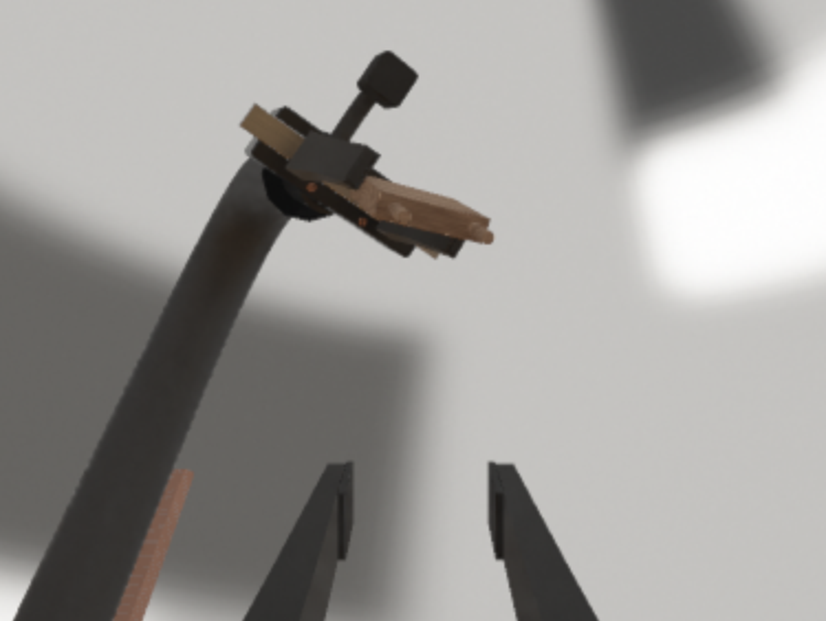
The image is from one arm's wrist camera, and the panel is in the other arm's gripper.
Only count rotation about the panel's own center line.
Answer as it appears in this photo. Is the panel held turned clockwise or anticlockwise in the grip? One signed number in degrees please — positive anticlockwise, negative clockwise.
+20
